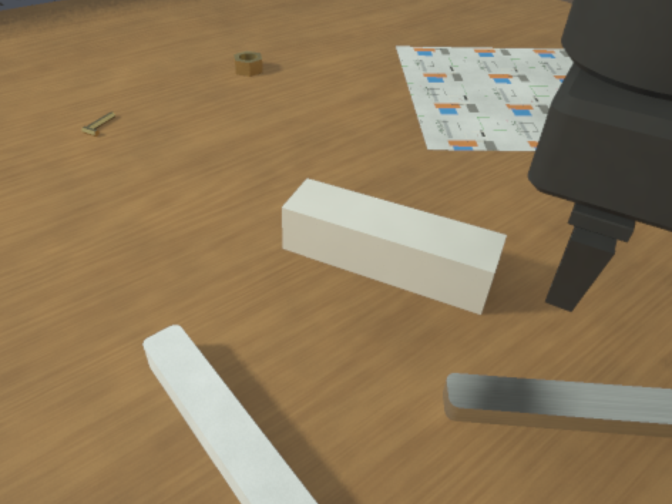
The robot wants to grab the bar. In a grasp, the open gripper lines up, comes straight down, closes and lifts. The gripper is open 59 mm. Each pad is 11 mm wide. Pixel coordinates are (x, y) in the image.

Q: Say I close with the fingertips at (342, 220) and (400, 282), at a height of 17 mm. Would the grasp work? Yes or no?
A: No
